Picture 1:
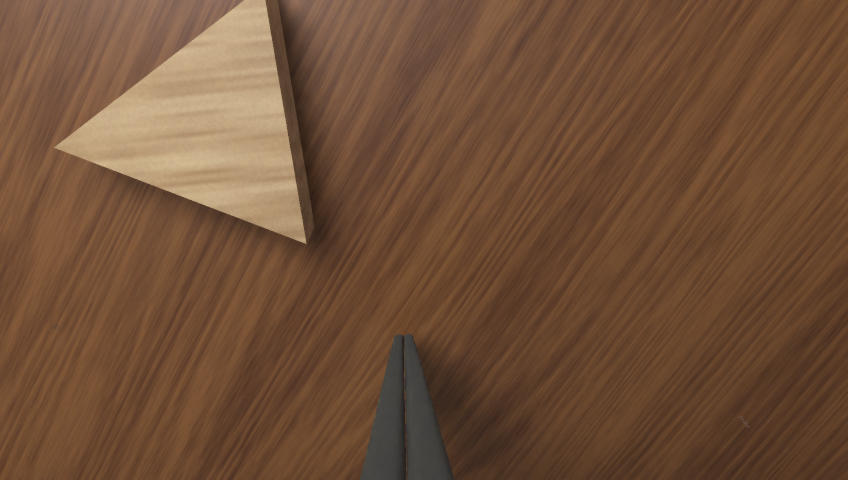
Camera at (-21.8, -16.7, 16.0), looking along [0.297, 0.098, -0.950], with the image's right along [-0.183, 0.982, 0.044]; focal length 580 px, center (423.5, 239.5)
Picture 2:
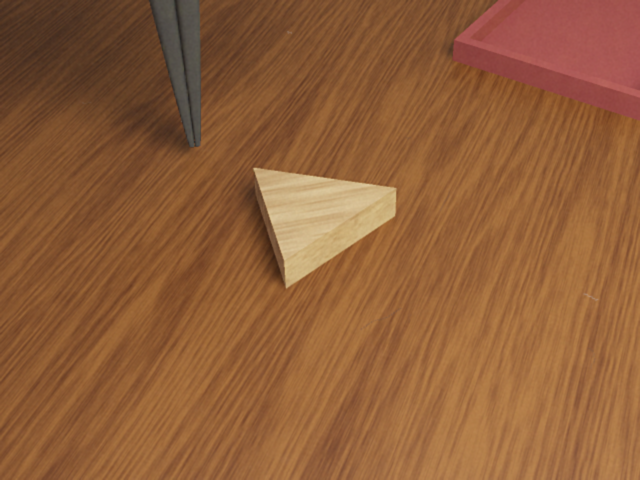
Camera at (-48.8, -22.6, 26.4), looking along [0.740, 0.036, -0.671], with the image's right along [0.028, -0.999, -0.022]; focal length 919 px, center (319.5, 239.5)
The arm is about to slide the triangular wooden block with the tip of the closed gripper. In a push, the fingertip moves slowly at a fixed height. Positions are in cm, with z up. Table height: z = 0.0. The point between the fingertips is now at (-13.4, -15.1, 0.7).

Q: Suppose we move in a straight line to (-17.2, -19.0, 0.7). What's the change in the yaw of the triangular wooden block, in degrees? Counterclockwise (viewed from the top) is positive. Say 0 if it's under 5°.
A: 0

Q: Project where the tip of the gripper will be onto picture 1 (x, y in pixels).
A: (283, 210)

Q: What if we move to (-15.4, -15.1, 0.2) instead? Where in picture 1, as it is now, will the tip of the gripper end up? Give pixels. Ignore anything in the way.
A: (415, 288)

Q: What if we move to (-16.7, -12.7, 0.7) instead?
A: (507, 264)

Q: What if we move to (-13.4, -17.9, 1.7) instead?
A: (301, 356)
